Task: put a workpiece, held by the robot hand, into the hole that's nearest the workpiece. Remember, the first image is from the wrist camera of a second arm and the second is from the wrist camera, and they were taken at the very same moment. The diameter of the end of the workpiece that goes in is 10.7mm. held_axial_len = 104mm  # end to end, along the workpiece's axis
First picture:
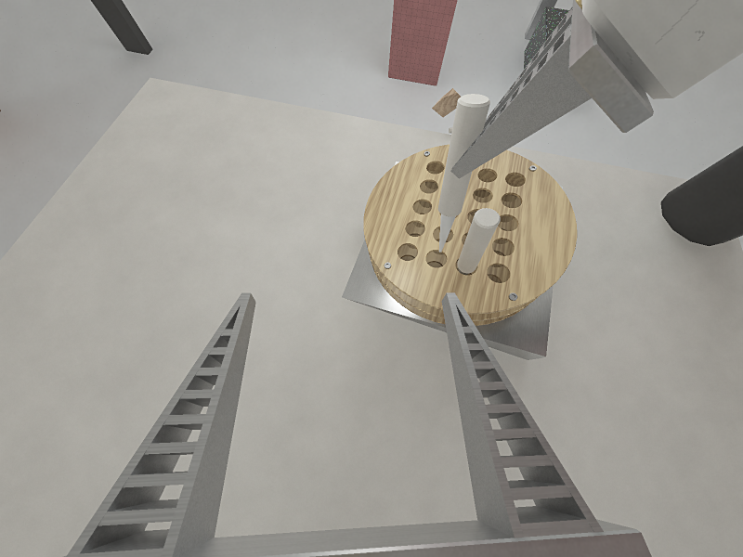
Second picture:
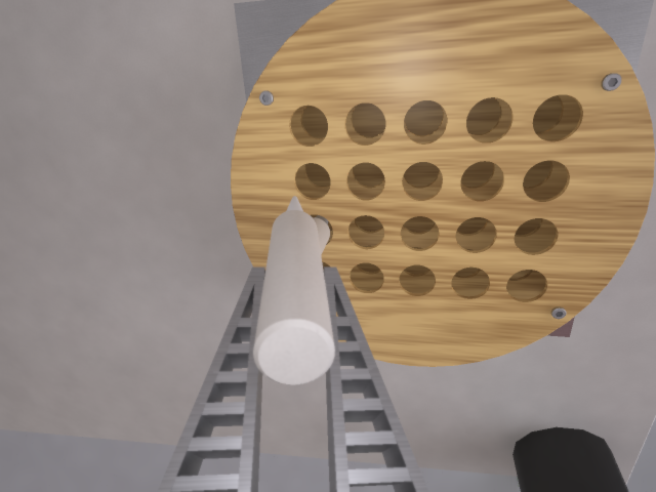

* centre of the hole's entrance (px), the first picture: [436, 258]
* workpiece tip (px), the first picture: [440, 251]
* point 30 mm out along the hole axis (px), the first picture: [440, 239]
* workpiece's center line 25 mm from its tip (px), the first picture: [445, 226]
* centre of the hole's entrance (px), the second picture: [312, 181]
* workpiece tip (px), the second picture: [294, 198]
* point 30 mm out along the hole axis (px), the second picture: [295, 201]
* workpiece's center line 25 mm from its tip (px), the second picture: [294, 217]
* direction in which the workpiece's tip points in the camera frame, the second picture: [-0.07, -0.40, 0.92]
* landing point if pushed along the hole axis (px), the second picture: [305, 186]
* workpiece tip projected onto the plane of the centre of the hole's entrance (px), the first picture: [437, 262]
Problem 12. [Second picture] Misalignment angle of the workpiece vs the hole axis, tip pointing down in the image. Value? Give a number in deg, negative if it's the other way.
1
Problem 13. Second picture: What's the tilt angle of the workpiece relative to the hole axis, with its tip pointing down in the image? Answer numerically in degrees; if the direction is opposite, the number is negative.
1
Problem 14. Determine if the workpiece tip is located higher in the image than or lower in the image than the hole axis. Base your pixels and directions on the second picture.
lower
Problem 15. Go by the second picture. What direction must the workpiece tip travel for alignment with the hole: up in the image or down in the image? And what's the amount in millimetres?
2 mm up
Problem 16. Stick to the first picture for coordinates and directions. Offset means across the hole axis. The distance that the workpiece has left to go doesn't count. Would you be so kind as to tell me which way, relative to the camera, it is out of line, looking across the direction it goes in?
Toward the camera
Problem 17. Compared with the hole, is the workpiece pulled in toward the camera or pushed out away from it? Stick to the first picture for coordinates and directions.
Pulled in
